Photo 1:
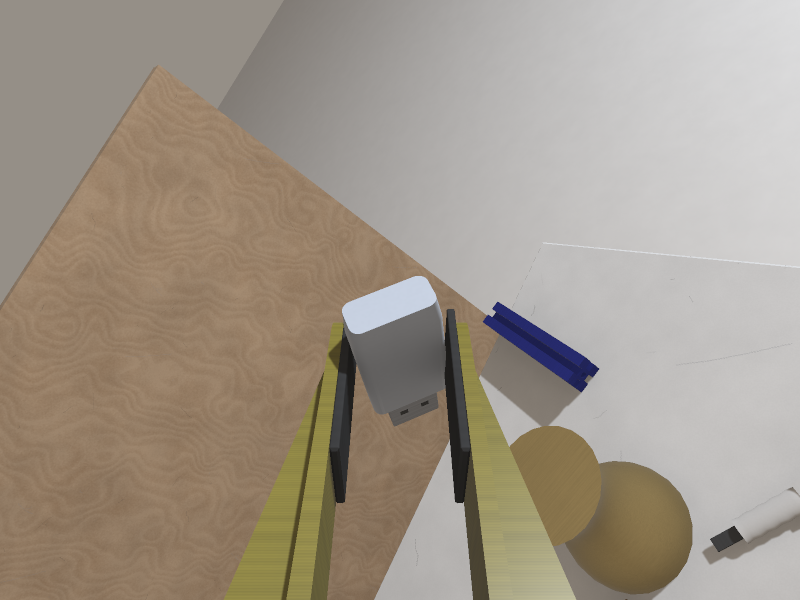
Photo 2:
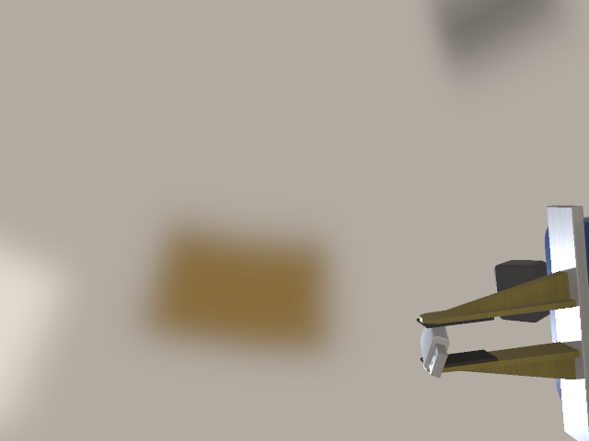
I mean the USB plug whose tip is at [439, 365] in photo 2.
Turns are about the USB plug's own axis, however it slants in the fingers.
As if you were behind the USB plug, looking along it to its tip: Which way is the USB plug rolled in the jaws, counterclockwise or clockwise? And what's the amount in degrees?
22° counterclockwise

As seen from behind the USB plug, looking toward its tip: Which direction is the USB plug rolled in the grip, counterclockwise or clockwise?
counterclockwise

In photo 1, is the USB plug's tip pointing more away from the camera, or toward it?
away
